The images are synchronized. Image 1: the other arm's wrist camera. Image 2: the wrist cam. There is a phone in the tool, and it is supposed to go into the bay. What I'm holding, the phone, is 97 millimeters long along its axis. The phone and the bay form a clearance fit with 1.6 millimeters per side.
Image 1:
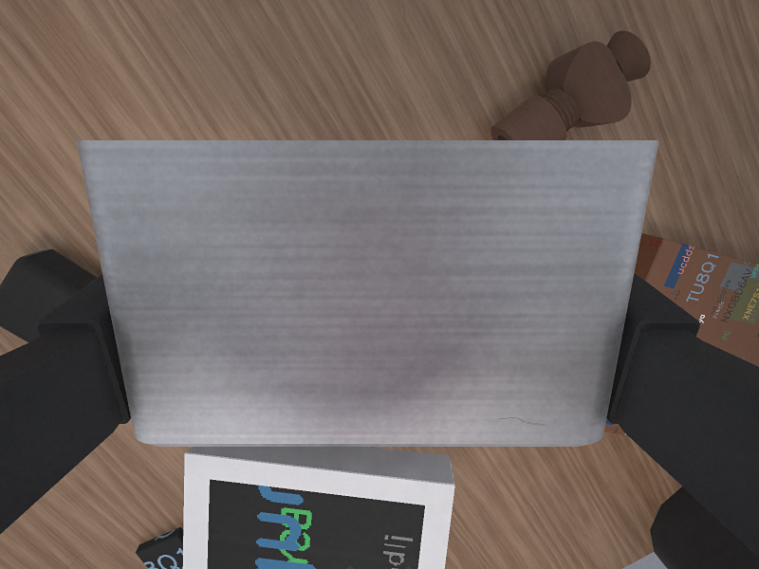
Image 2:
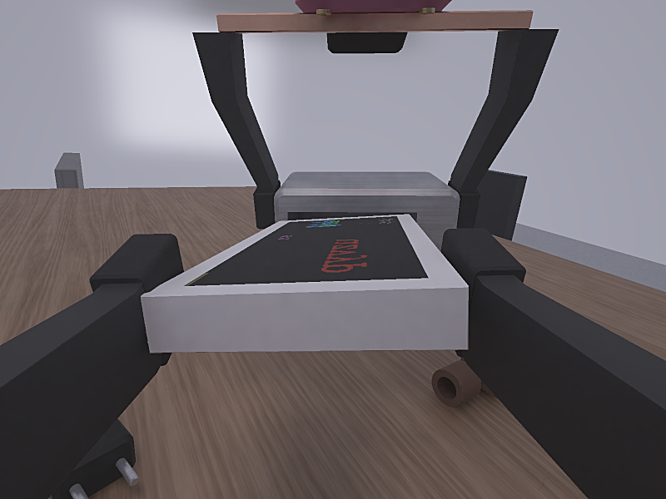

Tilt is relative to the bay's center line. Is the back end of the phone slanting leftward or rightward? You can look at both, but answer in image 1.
It slants leftward.
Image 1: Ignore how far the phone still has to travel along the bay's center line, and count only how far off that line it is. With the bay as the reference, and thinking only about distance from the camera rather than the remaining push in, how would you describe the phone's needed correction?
Further from the camera
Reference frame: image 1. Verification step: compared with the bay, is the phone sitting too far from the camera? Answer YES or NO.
NO
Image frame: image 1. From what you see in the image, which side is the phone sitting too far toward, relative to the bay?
The left
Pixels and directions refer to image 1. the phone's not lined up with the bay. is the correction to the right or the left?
to the right
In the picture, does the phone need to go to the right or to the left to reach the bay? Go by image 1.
It needs to go to the right.
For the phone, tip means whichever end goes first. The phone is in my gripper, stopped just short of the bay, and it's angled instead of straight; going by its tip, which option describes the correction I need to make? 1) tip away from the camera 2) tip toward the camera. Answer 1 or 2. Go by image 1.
2
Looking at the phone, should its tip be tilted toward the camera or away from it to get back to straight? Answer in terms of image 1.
toward
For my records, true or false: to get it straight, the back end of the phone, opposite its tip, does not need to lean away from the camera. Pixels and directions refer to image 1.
False
